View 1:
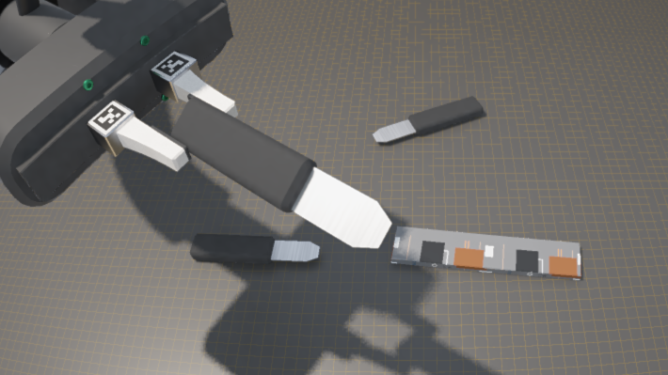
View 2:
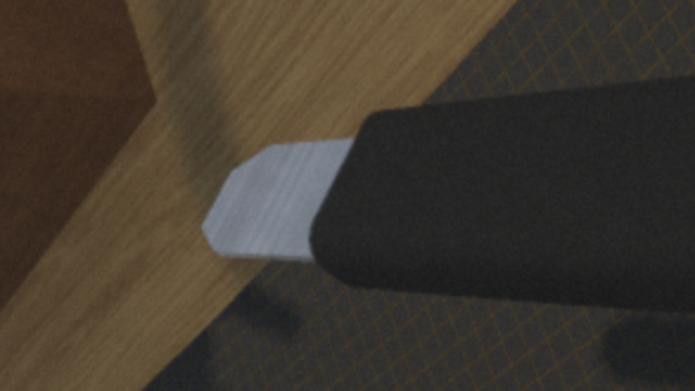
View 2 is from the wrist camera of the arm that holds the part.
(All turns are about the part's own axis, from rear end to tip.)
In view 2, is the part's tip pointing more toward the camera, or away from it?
Away
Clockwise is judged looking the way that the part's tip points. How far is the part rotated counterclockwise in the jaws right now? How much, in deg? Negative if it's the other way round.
-31
